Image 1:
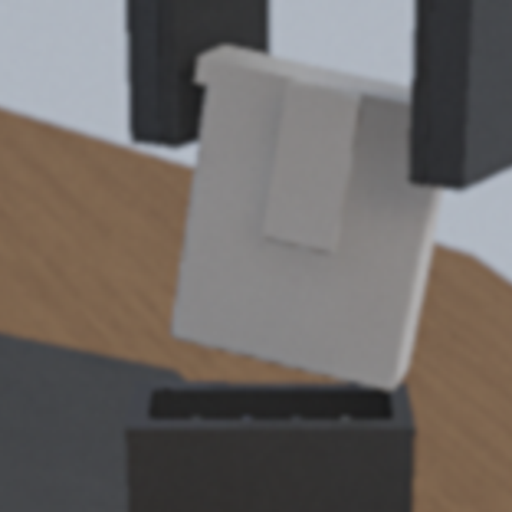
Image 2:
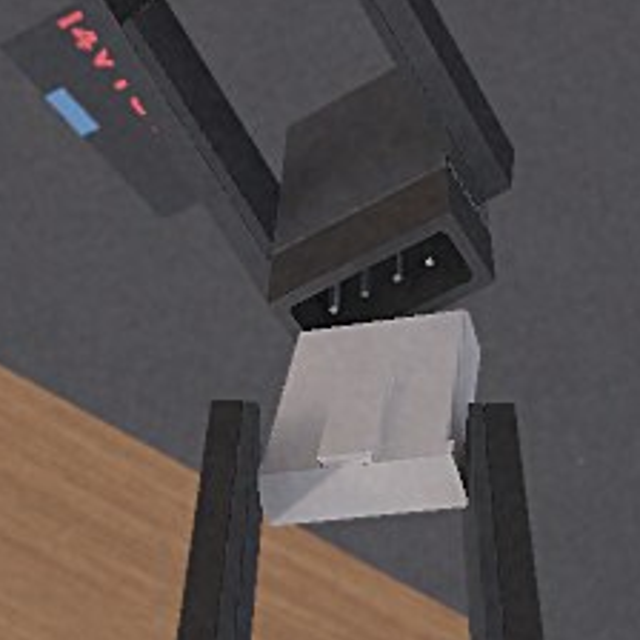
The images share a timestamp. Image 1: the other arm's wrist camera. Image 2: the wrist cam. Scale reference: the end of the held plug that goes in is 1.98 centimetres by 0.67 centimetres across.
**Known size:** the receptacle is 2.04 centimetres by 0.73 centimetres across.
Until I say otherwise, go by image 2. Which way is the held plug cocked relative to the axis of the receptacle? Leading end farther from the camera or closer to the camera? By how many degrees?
4.7 deg closer
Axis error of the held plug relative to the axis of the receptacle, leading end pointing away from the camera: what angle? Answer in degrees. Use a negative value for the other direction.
-4.7
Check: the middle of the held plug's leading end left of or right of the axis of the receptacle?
Right
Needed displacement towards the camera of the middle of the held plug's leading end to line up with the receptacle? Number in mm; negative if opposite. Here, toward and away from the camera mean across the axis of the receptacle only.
4.8
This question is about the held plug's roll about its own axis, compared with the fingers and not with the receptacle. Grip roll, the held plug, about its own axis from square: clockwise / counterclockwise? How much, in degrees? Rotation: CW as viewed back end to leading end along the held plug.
16.8 deg counterclockwise
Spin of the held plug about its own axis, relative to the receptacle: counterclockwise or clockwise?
Clockwise
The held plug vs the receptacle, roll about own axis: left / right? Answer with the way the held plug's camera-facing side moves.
Right
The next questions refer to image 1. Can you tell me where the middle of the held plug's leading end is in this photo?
[289, 354]
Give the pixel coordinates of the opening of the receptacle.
[271, 403]
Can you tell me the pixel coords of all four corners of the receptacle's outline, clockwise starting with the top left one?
[152, 388], [389, 388], [395, 420], [146, 420]
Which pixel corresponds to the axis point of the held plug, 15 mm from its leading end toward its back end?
[319, 184]
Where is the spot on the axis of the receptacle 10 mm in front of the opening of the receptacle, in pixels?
[271, 290]
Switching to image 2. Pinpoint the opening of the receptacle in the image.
[380, 293]
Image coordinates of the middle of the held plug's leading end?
[389, 342]
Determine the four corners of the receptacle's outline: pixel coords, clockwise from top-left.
[286, 308], [444, 229], [476, 277], [321, 354]
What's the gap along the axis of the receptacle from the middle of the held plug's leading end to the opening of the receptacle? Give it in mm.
2.8 mm
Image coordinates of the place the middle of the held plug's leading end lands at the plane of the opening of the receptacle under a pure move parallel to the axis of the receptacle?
[389, 328]
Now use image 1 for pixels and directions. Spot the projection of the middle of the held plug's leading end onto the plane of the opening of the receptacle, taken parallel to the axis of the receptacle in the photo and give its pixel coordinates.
[289, 384]
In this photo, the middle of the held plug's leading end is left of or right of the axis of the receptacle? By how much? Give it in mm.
1.5 mm right
